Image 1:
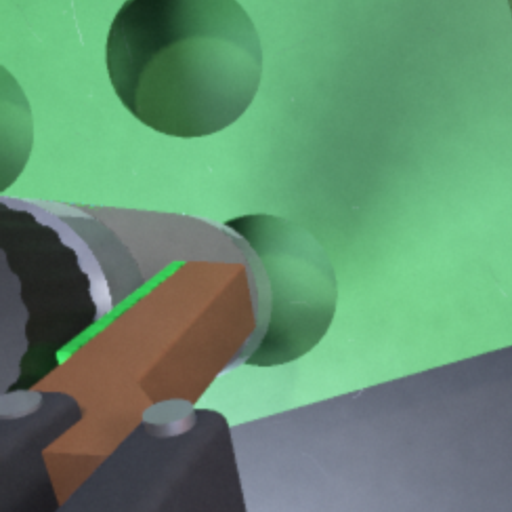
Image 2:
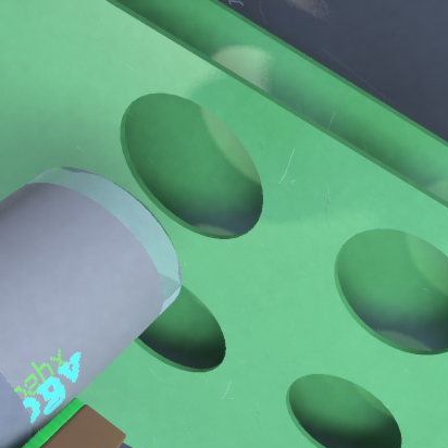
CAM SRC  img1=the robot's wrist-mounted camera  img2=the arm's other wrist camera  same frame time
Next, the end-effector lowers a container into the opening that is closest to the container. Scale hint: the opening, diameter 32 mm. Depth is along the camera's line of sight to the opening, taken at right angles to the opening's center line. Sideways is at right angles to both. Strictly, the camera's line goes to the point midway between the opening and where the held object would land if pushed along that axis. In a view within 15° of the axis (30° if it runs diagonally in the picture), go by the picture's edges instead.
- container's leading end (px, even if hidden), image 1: (194, 297)
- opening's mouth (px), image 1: (261, 290)
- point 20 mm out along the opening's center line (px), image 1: (213, 294)
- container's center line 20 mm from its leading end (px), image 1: (128, 302)
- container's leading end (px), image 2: (114, 237)
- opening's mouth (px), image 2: (191, 170)
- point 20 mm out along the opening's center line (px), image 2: (129, 220)
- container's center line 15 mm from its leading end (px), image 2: (57, 283)
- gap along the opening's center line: 25.5 mm
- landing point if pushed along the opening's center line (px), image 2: (194, 171)
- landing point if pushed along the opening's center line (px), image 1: (258, 292)

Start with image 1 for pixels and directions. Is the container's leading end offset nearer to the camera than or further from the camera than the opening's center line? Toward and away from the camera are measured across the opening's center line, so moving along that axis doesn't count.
further

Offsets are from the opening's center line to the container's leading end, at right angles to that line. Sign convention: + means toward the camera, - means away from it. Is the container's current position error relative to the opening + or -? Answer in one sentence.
The error is -.

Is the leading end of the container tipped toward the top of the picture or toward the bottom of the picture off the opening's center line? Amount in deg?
down, 0.2°

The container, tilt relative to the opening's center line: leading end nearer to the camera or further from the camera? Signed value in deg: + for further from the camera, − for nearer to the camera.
-0.1
